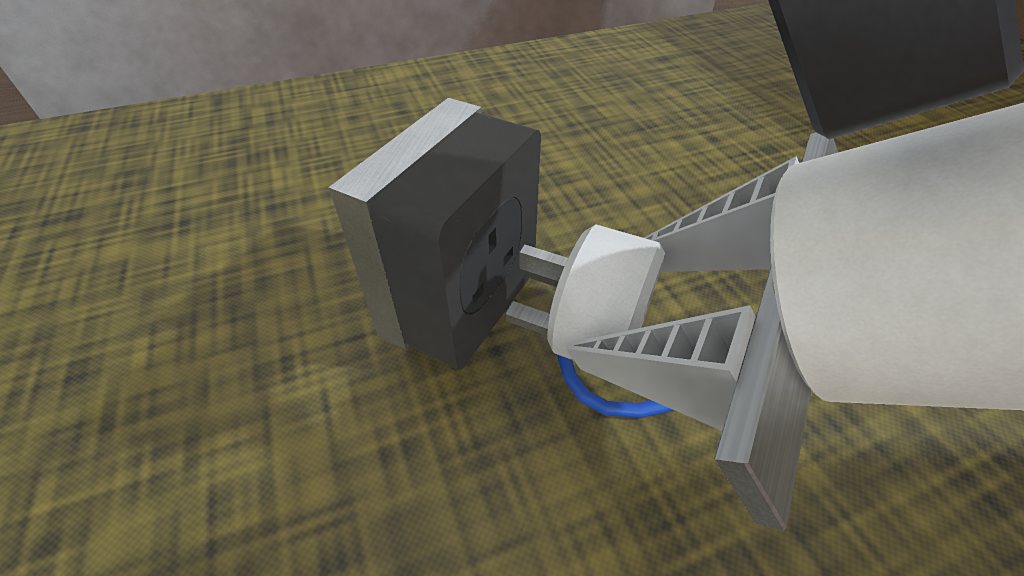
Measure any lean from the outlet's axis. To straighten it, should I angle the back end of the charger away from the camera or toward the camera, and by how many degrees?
Toward the camera, 3 degrees
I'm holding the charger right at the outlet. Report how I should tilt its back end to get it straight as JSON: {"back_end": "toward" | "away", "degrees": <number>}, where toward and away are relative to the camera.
{"back_end": "toward", "degrees": 3}
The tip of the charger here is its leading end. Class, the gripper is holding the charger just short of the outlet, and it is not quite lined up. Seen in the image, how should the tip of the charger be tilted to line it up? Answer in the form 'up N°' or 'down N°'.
up 3°
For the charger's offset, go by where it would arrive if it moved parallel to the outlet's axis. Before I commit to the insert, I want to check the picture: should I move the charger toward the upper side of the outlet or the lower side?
Move it toward the upper side in the picture.
